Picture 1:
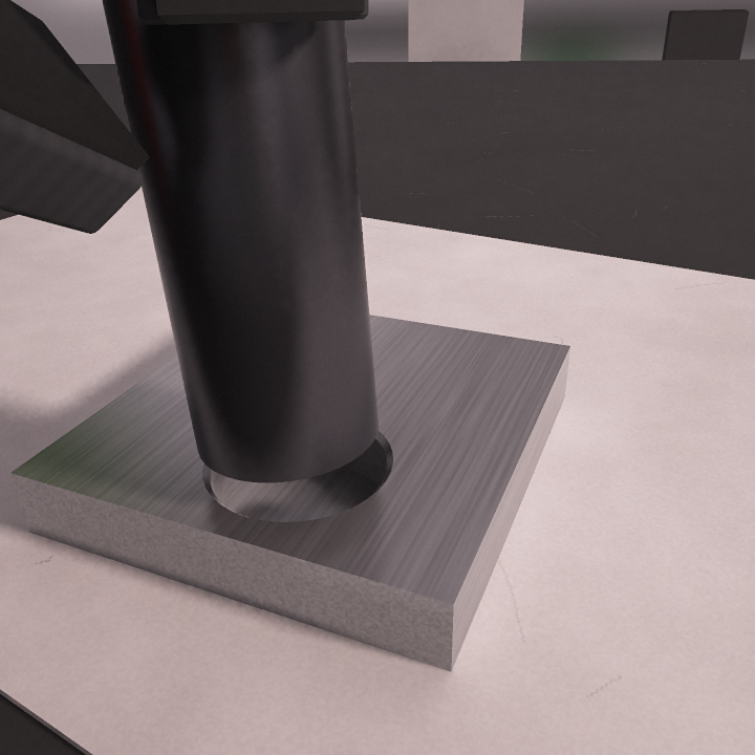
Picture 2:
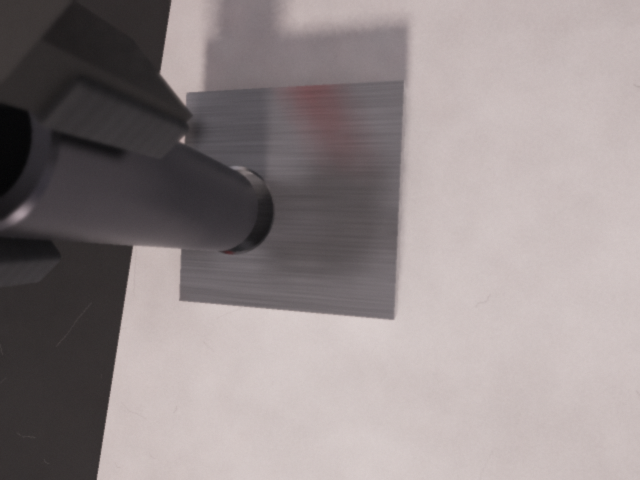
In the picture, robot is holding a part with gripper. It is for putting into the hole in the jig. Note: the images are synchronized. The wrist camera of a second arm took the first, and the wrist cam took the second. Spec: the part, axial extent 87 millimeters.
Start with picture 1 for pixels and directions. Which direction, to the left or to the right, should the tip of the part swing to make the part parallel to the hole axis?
left

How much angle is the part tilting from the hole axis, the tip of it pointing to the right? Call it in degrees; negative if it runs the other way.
2

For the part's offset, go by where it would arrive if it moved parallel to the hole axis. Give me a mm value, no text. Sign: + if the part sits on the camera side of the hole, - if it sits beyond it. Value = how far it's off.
2.0

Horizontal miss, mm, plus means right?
-1.2 mm

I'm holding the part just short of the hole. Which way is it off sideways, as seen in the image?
Left.

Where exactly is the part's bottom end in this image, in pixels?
(288, 431)

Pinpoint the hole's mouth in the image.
(298, 460)

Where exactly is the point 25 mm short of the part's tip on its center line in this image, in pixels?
(269, 295)

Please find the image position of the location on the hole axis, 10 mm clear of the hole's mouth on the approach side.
(294, 413)

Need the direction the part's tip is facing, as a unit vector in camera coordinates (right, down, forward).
[0.07, 0.89, 0.44]

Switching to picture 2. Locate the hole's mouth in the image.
(233, 210)

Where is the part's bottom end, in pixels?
(218, 209)

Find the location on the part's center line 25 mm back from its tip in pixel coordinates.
(181, 198)

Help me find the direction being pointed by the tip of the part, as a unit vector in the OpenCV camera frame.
[0.23, 0.06, 0.97]

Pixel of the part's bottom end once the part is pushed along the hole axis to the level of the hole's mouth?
(228, 210)

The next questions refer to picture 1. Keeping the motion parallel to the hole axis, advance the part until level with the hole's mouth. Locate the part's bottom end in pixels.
(292, 467)

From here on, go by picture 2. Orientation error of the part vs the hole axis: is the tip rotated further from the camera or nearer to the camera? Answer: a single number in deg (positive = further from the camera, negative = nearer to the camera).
1

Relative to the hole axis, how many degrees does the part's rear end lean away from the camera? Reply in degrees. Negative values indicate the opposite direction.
-1
